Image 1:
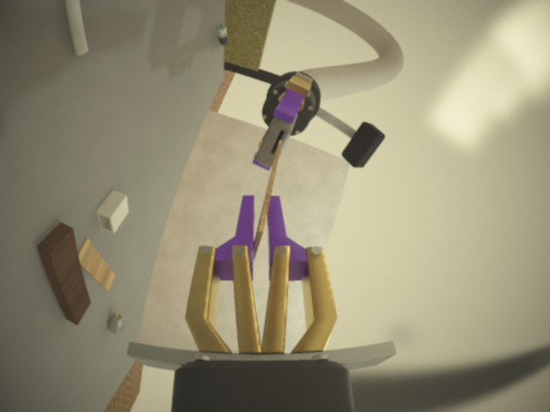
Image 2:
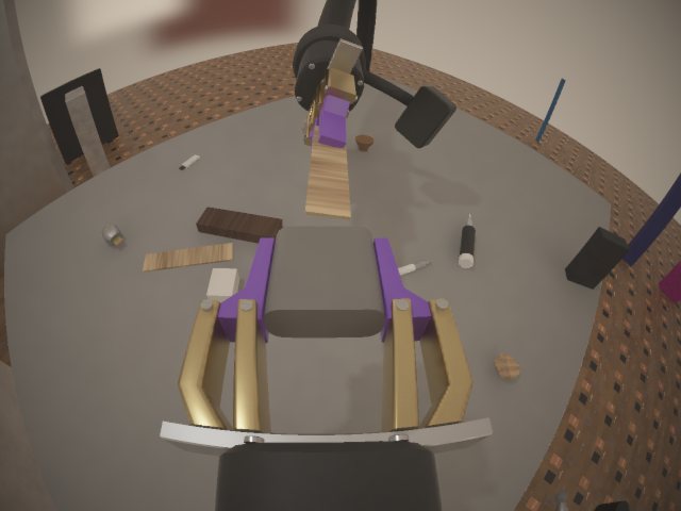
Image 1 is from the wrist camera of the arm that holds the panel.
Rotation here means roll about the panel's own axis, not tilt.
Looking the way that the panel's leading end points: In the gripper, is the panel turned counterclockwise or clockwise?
clockwise
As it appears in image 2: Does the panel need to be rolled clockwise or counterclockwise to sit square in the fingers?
clockwise
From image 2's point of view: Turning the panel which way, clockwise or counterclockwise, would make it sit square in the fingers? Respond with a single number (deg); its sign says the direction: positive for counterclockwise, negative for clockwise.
-12.0
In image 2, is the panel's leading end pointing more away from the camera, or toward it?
toward
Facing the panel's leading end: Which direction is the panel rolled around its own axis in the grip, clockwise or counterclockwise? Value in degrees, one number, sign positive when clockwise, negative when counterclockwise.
-12.0
